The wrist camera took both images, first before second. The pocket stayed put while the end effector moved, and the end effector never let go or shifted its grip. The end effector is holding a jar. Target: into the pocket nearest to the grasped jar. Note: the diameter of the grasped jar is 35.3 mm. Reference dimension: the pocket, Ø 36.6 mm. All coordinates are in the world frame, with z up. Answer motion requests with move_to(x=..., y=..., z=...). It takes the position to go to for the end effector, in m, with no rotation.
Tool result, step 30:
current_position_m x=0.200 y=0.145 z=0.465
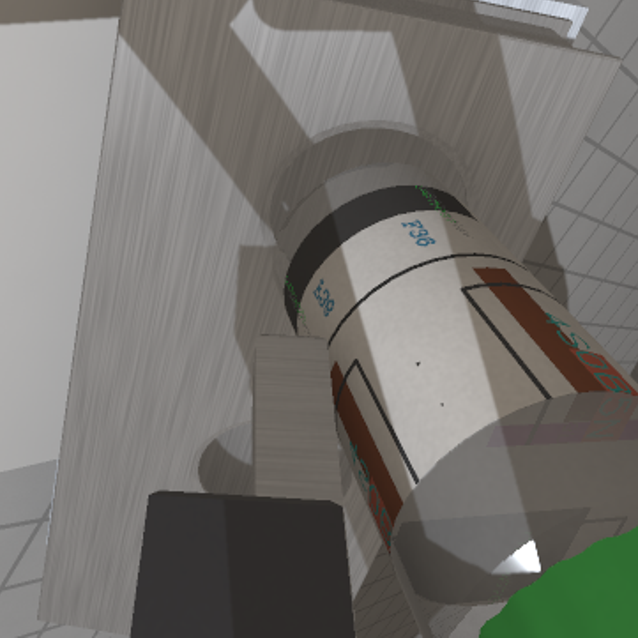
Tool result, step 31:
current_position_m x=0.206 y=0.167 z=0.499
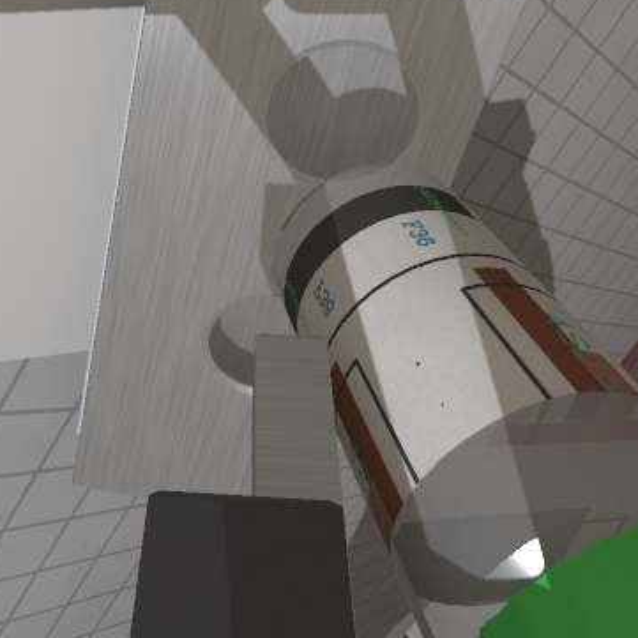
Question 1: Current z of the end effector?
0.499
